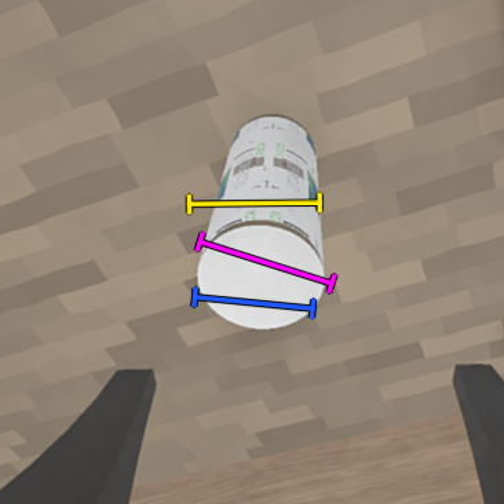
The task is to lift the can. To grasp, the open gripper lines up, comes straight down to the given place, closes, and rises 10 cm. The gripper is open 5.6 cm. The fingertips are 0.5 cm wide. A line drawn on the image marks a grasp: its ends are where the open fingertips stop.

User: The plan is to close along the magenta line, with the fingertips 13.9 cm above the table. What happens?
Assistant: The fingers miss it, and close on air.
